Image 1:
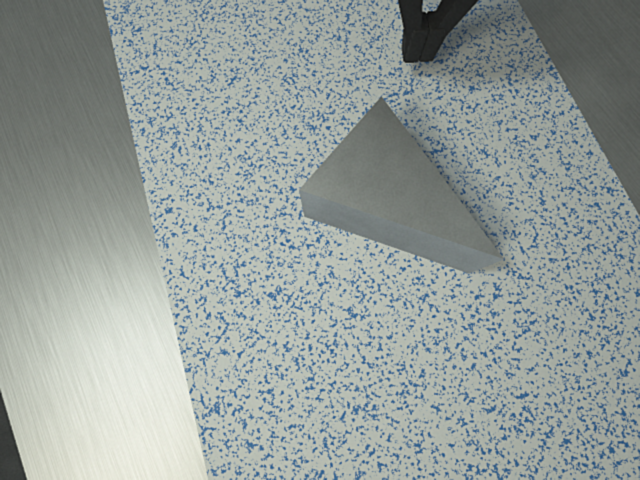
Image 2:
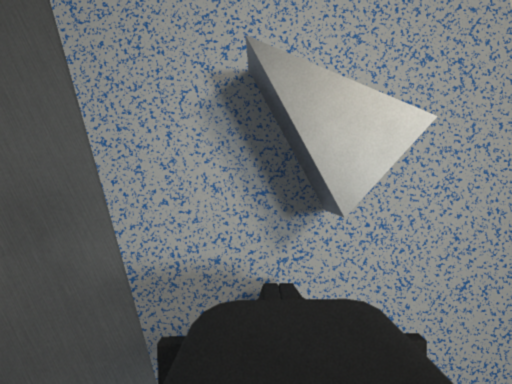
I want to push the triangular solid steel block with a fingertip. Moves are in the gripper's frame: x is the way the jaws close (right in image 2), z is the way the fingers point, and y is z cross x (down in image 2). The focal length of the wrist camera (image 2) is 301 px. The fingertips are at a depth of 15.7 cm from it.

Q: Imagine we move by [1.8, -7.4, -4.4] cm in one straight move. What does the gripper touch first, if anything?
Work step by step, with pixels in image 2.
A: Path of the gripper's tip: [278, 294] to [332, 139]
Height above the table: 1.5 cm to 5.8 cm
Nothing is in the way.
Answer: Nothing

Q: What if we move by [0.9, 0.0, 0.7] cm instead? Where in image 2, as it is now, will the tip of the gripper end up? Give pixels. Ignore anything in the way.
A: [294, 289]

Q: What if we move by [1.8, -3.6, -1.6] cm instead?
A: [318, 229]

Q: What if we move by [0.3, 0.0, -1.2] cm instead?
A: [286, 303]

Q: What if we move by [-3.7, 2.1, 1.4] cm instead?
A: [212, 323]

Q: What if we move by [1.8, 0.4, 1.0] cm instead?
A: [309, 294]
